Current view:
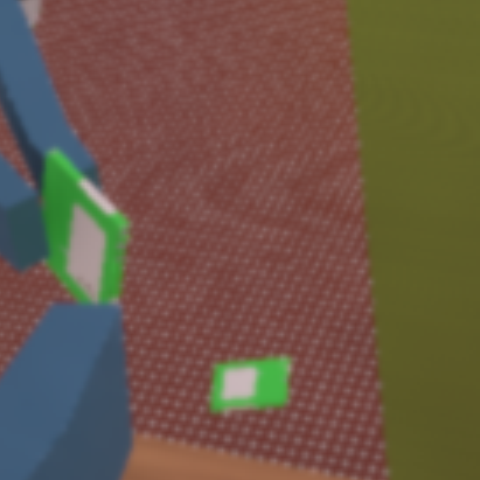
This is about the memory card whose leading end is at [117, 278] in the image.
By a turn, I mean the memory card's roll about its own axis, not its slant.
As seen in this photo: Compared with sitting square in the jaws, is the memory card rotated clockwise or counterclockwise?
clockwise
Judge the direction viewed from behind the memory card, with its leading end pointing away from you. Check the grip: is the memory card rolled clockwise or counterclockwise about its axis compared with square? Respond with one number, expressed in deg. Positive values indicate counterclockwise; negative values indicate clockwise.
16
